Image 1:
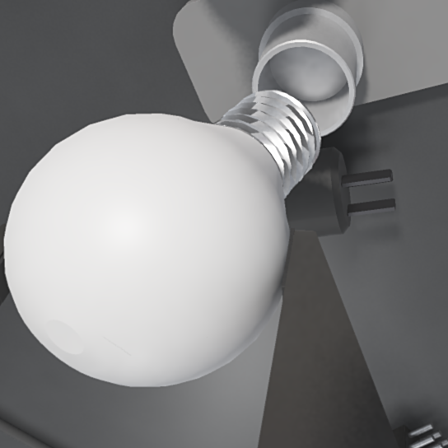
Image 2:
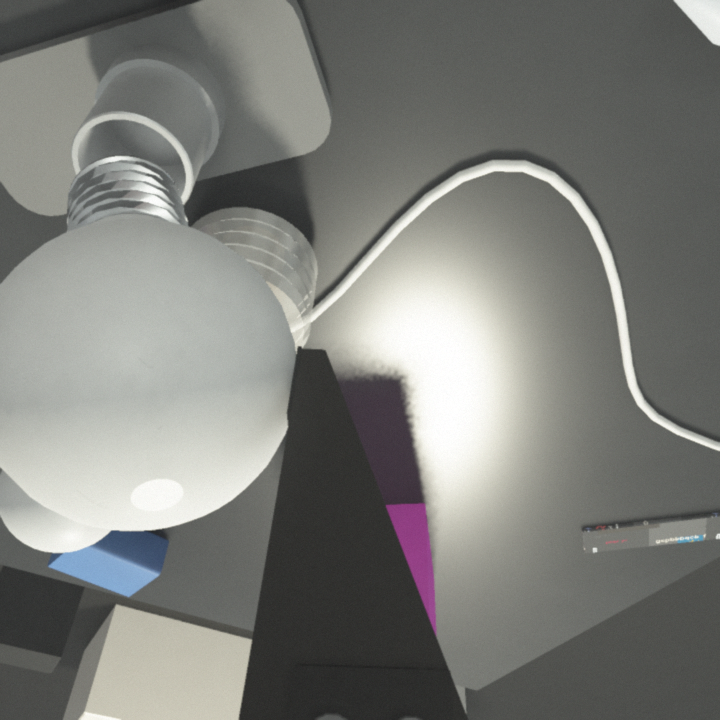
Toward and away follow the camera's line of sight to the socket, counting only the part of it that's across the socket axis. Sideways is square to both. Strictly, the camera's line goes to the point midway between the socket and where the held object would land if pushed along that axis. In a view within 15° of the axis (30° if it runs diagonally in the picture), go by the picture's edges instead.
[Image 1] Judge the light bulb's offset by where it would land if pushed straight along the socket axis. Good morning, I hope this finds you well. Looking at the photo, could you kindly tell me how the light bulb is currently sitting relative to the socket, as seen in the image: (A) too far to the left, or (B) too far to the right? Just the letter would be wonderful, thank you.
A
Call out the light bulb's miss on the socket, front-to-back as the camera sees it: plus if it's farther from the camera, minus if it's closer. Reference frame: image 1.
+5 mm
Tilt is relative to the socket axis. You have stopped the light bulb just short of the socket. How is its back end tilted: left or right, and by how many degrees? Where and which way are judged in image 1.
Left, 18°
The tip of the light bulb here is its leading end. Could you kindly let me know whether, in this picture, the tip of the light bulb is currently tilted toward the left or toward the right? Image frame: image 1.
The tip is tilted toward the right.
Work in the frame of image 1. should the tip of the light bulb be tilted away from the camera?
yes
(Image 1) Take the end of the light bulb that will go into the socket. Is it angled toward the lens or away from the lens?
Toward the lens
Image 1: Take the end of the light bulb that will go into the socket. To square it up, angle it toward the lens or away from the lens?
Away from the lens
